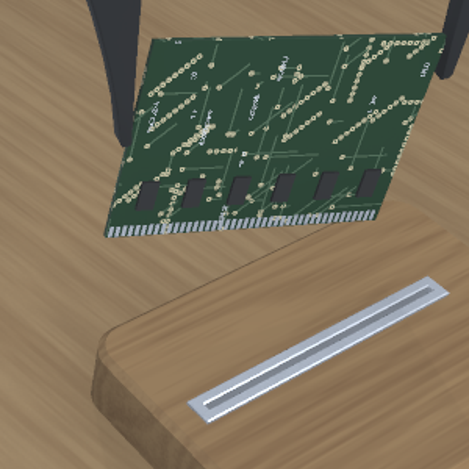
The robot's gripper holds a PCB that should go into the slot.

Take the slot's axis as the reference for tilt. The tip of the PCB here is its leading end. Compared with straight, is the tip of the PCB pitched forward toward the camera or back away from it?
The tip is pitched forward toward the camera.
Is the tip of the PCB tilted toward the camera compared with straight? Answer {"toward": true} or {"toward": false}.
{"toward": true}
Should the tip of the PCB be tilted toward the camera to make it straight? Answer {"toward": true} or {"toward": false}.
{"toward": false}
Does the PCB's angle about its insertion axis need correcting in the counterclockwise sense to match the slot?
Yes.
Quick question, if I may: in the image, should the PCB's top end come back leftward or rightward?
It should come back 4° leftward.
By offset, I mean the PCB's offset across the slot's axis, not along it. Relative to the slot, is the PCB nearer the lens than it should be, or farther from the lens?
Farther
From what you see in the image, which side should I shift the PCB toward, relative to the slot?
The right
